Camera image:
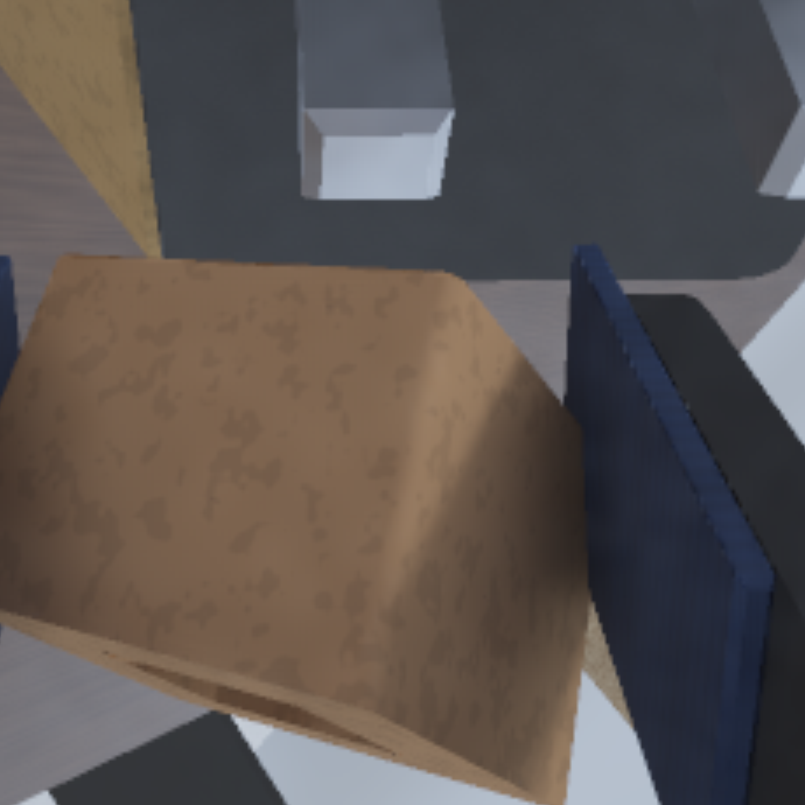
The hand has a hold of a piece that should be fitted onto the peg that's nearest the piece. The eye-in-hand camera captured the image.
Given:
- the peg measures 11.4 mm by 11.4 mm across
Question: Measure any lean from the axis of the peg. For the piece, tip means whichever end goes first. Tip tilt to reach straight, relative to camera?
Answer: 9° away from the camera.
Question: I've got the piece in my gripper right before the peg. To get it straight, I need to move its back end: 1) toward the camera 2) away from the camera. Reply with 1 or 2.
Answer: 1
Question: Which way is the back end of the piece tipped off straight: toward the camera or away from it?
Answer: The back end is tipped away from the camera.
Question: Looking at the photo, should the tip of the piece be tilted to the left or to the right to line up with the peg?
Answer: To the left.
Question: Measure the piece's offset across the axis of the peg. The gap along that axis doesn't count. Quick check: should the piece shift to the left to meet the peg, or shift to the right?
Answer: It should shift to the right.
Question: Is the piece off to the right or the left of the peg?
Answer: It's off to the left.
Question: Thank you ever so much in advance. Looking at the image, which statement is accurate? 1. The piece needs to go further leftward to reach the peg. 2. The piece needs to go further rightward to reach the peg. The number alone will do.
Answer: 2
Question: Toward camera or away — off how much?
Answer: 3.4 mm toward the camera.
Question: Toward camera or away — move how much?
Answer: 3.4 mm away from the camera.
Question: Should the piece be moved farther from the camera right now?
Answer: Yes
